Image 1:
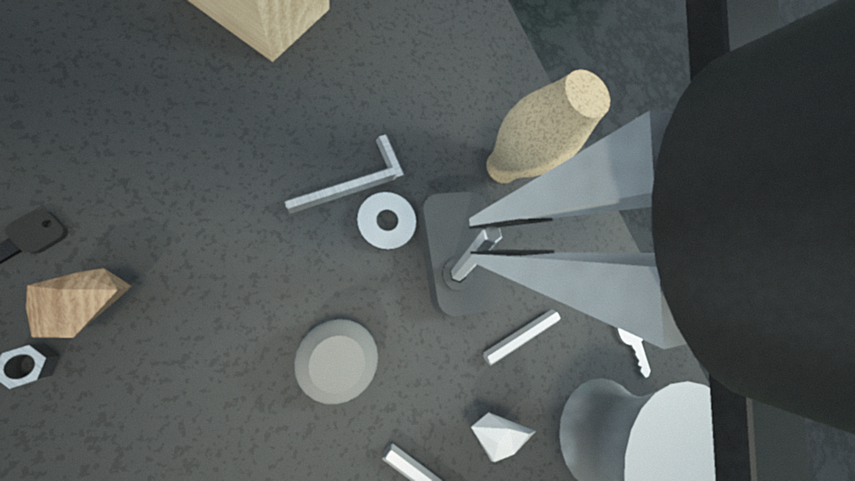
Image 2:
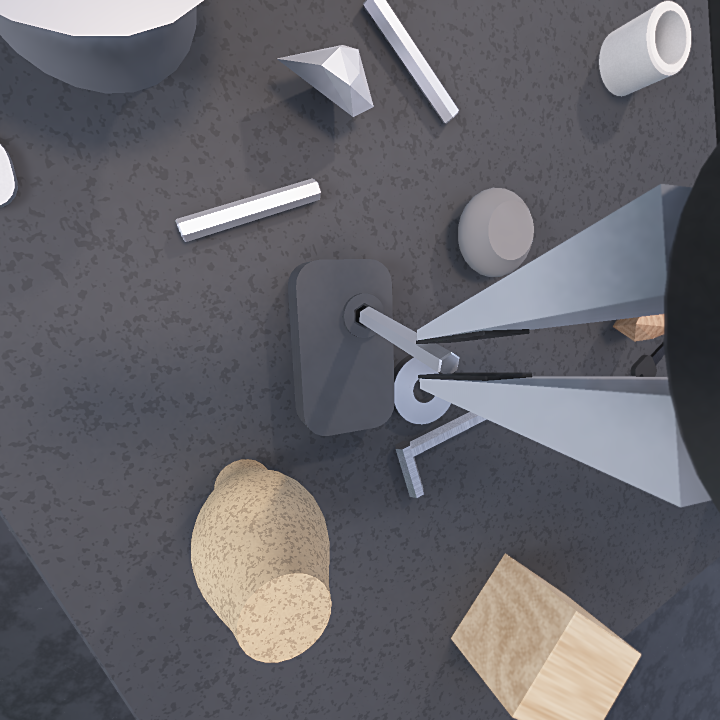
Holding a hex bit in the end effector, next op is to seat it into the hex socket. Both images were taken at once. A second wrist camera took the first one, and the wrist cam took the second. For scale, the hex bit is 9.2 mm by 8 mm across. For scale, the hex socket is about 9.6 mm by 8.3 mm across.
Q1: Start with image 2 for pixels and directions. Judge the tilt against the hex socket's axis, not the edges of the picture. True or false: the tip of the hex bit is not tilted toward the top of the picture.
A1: False

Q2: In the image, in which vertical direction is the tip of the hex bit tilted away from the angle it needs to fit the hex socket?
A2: Up

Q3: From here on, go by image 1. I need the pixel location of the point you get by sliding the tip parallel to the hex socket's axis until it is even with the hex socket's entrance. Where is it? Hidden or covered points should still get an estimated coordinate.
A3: (457, 274)

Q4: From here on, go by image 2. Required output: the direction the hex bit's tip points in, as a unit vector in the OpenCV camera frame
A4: [-0.43, -0.35, 0.83]

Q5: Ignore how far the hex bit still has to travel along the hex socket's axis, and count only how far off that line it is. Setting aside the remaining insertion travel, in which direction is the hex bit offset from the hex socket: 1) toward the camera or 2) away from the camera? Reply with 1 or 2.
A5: 2

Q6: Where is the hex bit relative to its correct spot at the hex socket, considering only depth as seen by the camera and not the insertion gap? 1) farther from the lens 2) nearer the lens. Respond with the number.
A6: 1

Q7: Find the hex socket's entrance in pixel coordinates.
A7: (364, 315)

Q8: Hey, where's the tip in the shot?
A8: (367, 316)

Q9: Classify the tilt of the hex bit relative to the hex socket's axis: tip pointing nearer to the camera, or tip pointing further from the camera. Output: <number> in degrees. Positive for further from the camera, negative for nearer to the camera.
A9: -5

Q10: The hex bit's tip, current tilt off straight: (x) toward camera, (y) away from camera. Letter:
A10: x

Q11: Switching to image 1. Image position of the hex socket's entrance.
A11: (458, 274)

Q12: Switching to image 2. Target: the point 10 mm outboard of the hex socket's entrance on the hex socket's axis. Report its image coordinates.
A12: (374, 317)

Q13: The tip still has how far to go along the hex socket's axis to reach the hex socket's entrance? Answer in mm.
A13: 1 mm

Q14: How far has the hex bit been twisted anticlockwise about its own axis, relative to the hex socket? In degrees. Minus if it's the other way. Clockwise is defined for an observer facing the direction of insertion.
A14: -3

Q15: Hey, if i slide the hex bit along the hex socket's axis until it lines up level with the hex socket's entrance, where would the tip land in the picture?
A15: (366, 316)

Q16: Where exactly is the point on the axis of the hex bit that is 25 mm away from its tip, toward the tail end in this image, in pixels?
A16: (395, 332)

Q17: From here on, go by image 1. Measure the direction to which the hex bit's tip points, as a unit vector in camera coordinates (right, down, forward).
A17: [-0.17, 0.40, 0.90]

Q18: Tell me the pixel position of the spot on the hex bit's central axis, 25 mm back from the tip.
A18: (469, 260)

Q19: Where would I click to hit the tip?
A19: (457, 274)
